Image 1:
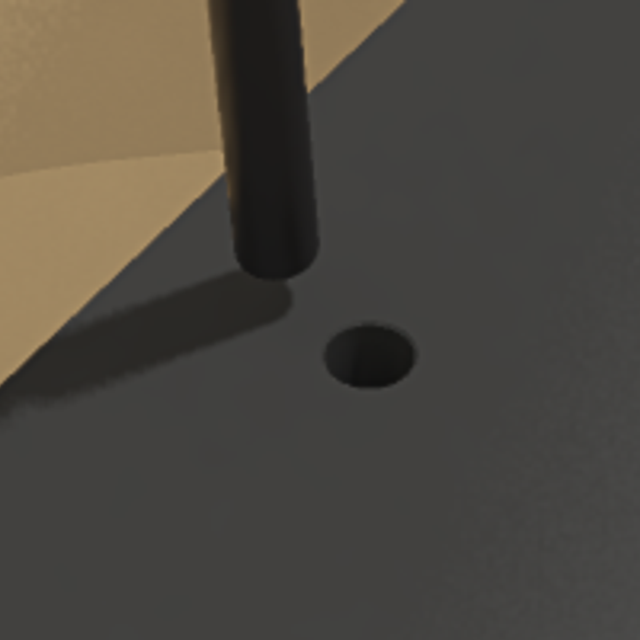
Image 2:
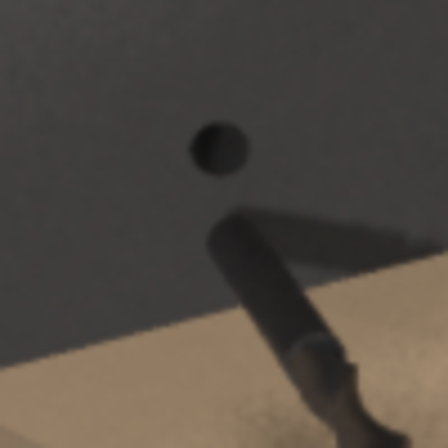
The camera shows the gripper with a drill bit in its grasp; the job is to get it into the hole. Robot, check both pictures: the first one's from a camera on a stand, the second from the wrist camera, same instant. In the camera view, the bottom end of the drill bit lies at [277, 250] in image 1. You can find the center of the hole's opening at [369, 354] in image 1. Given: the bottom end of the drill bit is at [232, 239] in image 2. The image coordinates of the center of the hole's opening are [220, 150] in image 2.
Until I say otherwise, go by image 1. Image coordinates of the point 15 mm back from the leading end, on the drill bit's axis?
[264, 116]
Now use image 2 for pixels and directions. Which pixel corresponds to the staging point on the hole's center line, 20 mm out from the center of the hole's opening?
[231, 232]
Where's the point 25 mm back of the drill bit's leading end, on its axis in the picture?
[292, 328]
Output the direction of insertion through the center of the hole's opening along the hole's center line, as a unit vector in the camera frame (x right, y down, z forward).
[-0.10, -0.43, 0.90]
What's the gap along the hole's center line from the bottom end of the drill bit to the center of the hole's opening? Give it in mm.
4 mm
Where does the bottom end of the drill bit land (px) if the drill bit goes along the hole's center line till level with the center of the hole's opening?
[230, 223]
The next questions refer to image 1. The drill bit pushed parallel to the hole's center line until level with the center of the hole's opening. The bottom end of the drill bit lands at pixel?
[276, 294]
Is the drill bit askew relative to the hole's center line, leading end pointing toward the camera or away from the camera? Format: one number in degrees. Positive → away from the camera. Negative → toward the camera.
+11
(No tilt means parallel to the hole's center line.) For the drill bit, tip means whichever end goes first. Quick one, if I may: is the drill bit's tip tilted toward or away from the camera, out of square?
Away
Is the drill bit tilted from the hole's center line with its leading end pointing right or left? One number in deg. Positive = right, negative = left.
+4
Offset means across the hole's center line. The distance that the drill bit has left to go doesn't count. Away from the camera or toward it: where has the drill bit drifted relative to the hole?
Away from it
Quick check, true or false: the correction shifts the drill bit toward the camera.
True
